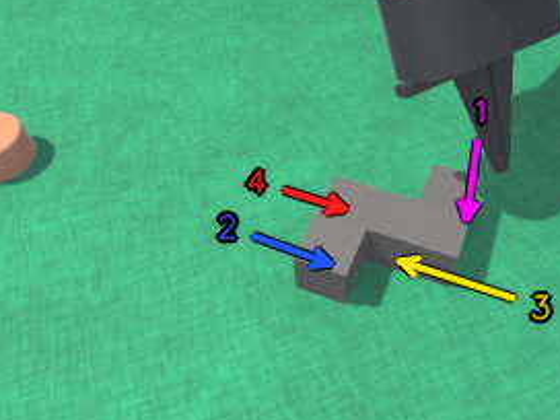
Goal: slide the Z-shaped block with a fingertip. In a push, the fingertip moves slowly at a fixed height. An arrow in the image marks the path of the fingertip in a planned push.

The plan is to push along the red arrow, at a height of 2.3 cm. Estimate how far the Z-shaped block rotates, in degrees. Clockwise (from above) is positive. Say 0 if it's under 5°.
0
